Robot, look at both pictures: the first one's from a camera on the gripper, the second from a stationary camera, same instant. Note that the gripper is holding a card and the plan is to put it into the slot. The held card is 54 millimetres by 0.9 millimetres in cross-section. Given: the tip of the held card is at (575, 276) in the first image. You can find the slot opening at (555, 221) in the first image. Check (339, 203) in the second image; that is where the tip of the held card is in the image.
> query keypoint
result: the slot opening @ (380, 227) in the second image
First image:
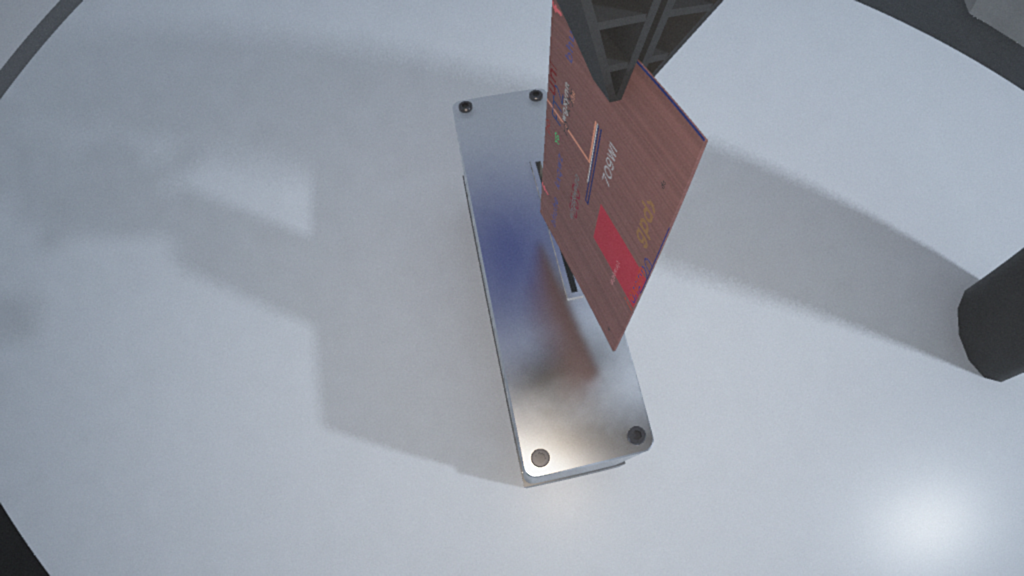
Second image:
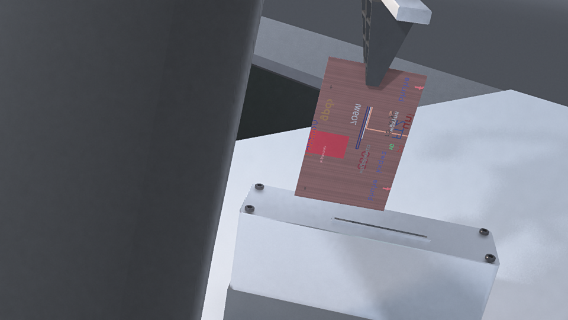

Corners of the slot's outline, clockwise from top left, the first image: (535, 162), (540, 161), (577, 291), (571, 292)
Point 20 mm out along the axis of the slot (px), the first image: (558, 189)
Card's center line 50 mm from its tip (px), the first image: (596, 169)
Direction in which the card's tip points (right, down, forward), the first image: [0.01, 0.47, 0.88]
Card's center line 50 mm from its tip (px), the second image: (361, 127)
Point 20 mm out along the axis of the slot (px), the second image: (387, 197)
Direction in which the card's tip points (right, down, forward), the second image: [-0.20, 0.87, 0.45]
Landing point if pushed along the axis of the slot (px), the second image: (336, 218)
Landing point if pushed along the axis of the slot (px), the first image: (572, 289)
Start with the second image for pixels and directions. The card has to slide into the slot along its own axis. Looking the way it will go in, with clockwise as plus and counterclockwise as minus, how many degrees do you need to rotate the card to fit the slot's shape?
+10.5°
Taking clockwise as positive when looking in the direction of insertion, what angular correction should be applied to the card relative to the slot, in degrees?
10.5°
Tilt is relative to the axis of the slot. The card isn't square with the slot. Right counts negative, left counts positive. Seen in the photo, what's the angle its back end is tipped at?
-4.2°
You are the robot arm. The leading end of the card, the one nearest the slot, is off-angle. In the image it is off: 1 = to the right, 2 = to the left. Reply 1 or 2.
2
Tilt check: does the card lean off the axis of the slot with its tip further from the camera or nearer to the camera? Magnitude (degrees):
Further, 1.5°
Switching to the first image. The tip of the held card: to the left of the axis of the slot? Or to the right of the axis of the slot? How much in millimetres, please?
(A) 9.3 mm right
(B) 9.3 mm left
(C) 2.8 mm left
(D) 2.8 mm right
A
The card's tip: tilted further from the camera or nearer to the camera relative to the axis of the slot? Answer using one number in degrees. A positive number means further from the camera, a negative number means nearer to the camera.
-4.4
